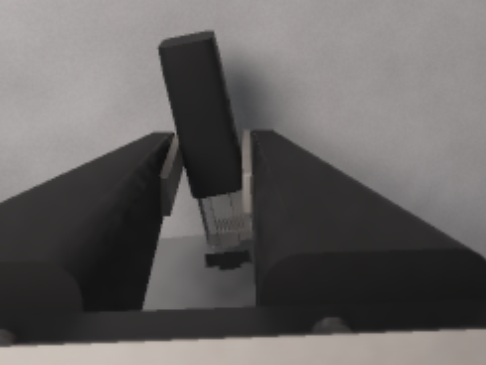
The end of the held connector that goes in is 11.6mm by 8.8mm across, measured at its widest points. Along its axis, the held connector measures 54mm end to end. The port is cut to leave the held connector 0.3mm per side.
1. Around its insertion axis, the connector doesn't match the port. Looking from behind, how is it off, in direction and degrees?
Clockwise by 8°
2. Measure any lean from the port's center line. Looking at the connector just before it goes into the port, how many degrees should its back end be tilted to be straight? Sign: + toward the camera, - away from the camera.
-2°
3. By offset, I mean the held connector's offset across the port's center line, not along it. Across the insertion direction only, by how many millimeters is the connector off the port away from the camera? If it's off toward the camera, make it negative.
-7.8 mm
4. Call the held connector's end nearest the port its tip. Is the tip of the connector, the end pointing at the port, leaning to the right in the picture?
Yes
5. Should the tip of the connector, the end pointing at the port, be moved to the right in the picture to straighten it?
No
